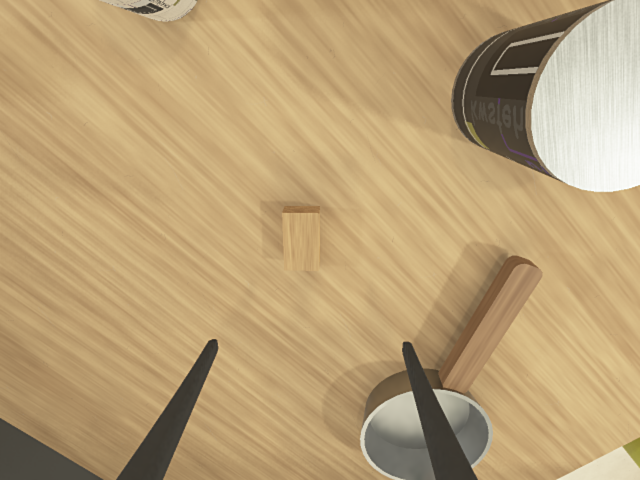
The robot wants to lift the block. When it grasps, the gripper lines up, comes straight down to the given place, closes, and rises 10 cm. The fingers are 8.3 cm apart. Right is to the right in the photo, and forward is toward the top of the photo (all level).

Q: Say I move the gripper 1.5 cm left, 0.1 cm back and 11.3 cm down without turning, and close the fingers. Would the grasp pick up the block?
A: No

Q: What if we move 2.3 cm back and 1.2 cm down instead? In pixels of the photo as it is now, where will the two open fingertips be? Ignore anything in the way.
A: [229, 366] and [394, 368]

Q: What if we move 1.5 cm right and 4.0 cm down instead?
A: [265, 298] and [417, 299]

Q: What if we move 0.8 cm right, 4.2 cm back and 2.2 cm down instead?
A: [251, 382] and [403, 384]

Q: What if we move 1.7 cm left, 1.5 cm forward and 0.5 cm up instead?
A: [171, 321] and [365, 323]
